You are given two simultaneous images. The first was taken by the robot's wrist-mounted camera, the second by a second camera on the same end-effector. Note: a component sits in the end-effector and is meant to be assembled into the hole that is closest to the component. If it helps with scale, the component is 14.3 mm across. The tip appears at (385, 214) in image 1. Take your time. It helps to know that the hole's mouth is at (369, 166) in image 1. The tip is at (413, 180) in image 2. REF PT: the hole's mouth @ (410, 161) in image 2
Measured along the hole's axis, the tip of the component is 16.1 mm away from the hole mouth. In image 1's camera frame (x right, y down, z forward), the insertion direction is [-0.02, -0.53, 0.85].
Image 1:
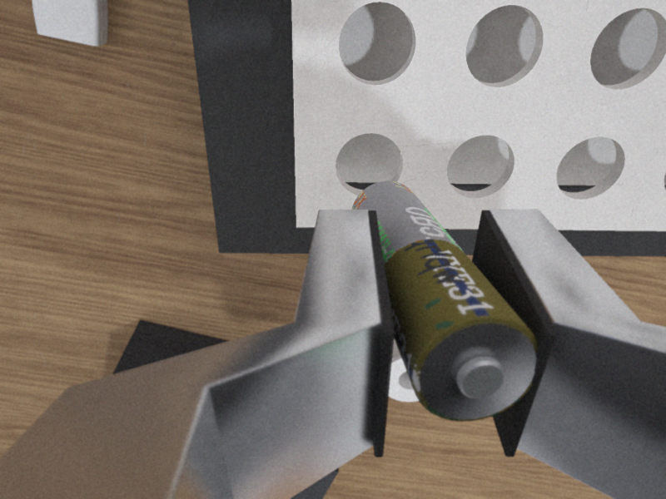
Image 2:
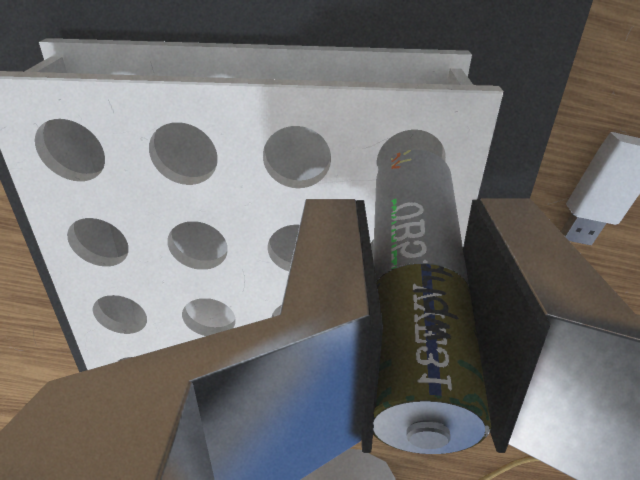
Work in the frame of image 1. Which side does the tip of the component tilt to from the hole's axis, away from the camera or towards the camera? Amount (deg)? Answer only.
away, 6 degrees
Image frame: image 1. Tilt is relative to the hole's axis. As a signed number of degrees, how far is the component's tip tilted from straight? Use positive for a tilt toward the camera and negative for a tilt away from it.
-6°
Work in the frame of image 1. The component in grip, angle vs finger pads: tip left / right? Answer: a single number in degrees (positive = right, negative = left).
-6
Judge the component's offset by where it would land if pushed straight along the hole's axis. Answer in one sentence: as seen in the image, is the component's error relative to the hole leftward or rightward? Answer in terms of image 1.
Its error is rightward.
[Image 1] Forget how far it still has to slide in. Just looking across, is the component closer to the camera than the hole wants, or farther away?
farther away
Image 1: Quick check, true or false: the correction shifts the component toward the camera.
True
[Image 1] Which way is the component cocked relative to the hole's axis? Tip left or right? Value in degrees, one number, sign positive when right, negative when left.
-6
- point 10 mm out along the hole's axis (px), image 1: (373, 184)
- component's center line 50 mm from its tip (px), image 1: (478, 373)
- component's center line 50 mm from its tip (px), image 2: (427, 429)
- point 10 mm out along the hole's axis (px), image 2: (417, 183)
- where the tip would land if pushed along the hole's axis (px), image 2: (403, 145)
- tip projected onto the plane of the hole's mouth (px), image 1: (377, 182)
